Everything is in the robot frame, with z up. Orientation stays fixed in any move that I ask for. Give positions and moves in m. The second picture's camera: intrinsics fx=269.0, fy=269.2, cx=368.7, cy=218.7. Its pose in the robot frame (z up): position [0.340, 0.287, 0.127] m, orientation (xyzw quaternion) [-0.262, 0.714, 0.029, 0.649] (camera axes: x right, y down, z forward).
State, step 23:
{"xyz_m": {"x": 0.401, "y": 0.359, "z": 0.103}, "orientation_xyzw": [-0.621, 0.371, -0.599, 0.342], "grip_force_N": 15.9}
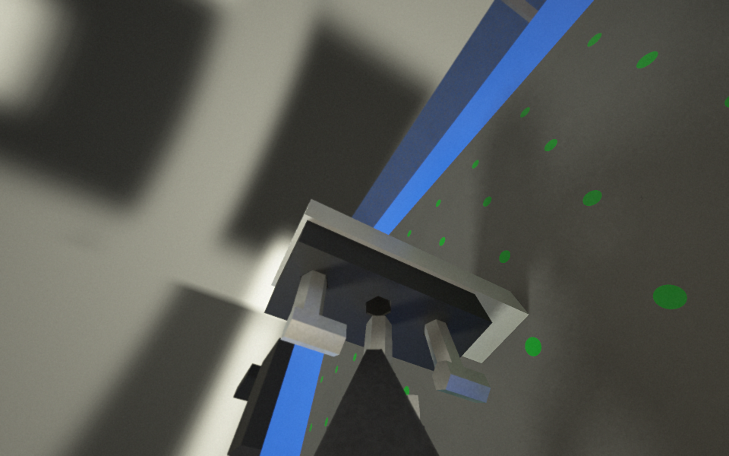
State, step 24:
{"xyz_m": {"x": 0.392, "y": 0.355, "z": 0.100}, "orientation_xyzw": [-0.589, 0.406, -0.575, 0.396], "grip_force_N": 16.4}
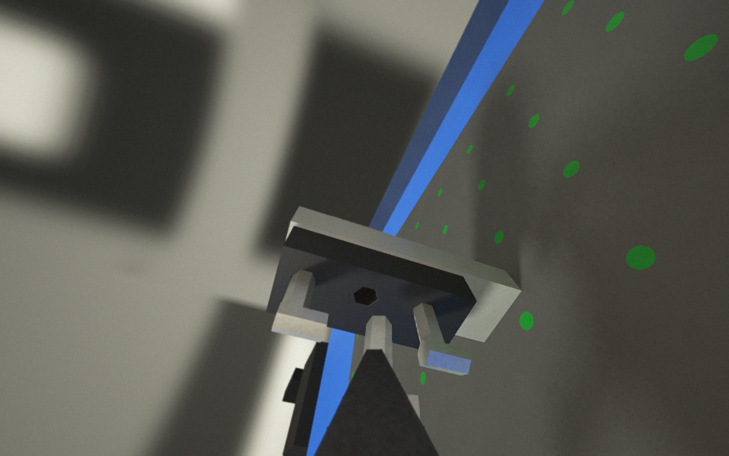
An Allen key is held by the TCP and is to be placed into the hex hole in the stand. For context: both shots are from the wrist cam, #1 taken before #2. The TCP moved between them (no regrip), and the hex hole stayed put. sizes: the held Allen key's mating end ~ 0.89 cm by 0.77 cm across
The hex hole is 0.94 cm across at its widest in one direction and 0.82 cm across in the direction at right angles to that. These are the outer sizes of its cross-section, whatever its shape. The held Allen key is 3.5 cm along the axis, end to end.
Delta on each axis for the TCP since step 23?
{"x": -0.009, "y": -0.004, "z": -0.003}
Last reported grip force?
16.4 N
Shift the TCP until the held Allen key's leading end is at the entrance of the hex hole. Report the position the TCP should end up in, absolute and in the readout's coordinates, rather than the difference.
{"x": 0.403, "y": 0.354, "z": 0.105}
